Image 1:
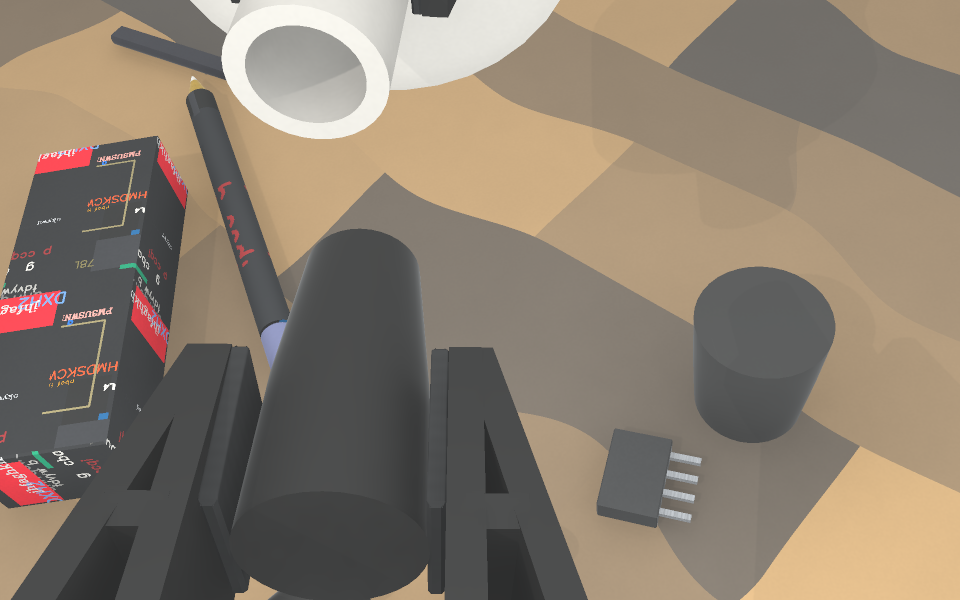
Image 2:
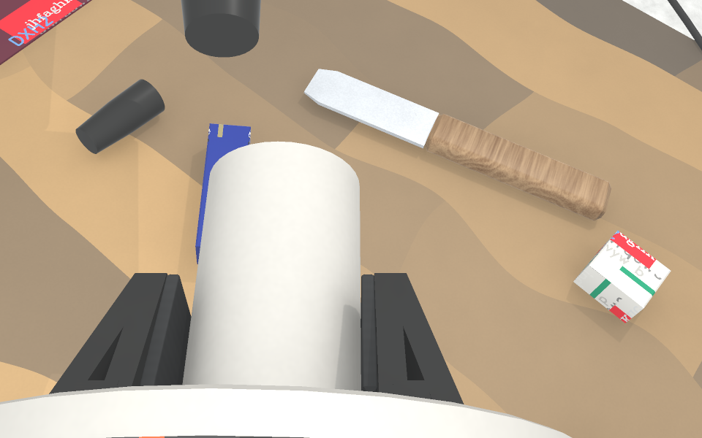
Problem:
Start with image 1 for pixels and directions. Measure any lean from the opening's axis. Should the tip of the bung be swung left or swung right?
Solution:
It should be swung right.
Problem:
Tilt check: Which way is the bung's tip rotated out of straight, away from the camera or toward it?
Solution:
The tip is rotated 11° away from the camera.
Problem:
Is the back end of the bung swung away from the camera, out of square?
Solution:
No
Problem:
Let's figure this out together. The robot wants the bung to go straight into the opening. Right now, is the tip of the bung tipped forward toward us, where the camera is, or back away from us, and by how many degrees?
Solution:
Back away from us, 11 degrees.
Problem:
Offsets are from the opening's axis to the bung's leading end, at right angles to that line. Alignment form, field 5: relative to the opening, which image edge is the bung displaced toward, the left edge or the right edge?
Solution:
Right edge
